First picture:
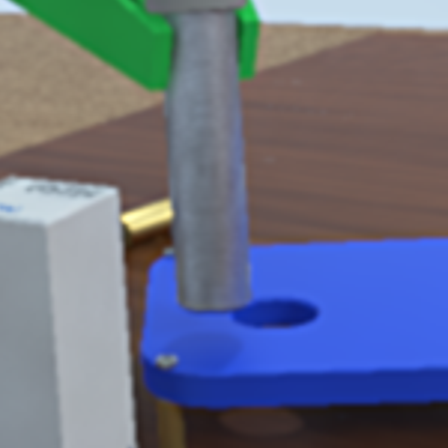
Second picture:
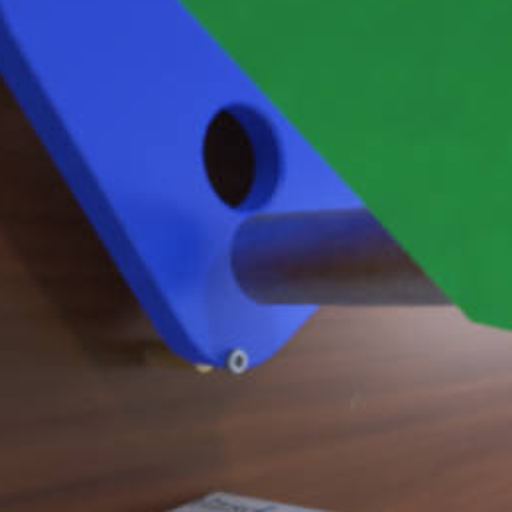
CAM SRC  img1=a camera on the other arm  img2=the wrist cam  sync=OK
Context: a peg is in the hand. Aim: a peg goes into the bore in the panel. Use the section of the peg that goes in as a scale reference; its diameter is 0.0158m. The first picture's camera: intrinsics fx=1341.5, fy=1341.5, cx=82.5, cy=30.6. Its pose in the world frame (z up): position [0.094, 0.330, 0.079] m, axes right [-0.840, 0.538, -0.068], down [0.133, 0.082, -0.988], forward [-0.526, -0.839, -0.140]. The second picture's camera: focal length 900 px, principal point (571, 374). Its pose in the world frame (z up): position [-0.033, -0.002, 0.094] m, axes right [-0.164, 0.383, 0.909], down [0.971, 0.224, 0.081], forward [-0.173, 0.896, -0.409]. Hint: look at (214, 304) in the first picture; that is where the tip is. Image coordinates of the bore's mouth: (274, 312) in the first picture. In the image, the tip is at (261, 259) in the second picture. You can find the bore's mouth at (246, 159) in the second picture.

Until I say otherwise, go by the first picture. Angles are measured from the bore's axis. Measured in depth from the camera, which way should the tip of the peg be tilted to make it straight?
Away from the camera
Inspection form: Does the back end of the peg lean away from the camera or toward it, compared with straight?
The back end leans 3° away from the camera.
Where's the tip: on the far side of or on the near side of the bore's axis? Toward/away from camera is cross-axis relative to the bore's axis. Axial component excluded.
Near side
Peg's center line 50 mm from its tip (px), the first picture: (200, 68)
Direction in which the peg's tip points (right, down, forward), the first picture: [0.07, 0.99, 0.08]
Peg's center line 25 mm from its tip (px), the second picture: (377, 256)
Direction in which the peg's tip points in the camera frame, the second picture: [-0.89, -0.04, 0.45]
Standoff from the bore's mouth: 7 mm
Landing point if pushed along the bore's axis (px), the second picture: (232, 258)
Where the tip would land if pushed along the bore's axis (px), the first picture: (216, 335)
